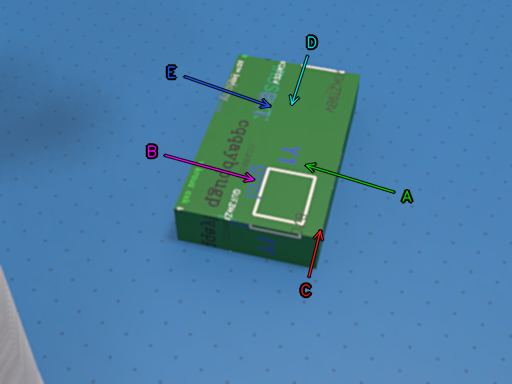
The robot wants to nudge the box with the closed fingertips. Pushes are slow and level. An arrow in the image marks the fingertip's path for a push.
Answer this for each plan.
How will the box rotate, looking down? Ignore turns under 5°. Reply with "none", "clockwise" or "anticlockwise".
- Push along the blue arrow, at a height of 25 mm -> clockwise
